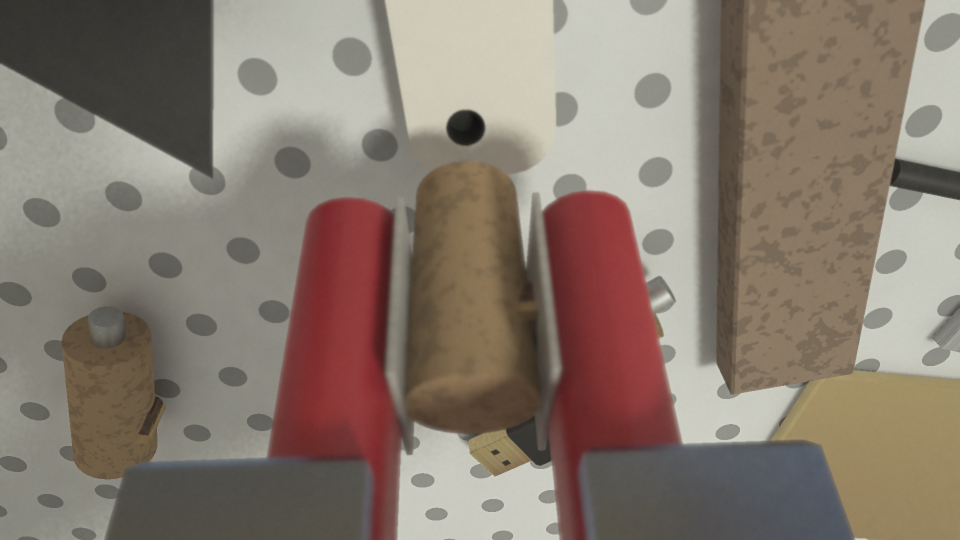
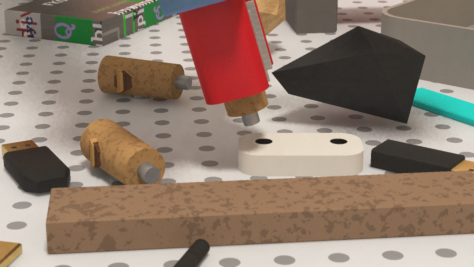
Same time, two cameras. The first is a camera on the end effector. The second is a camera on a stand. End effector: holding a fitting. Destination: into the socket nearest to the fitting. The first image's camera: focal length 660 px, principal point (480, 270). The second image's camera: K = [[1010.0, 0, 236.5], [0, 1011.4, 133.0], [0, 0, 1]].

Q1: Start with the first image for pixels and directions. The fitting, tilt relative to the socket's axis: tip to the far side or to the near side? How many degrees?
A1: Near side, 16.1°
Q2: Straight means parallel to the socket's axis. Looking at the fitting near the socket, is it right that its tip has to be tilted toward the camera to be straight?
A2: No
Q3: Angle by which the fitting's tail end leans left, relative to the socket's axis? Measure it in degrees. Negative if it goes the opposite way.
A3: 1.4
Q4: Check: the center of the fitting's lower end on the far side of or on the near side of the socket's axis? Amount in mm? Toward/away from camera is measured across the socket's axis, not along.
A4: Far side, 4.4 mm
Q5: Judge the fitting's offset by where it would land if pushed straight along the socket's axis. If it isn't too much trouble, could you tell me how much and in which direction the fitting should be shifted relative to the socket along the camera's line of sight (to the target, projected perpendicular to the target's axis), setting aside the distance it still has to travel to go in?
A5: 4.4 mm toward the camera
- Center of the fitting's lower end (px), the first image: (465, 171)
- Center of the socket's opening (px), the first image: (465, 127)
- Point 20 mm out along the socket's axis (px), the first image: (469, 188)
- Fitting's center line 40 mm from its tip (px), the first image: (472, 398)
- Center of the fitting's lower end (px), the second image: (252, 123)
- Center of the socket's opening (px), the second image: (263, 141)
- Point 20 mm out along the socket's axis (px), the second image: (264, 89)
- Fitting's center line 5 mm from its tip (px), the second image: (248, 110)
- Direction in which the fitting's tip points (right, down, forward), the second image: [0.28, 0.92, 0.28]
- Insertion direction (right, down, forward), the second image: [0.00, 0.94, 0.33]
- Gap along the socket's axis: 7.0 mm
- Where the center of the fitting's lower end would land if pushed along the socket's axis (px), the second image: (252, 140)
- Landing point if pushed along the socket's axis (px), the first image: (464, 152)
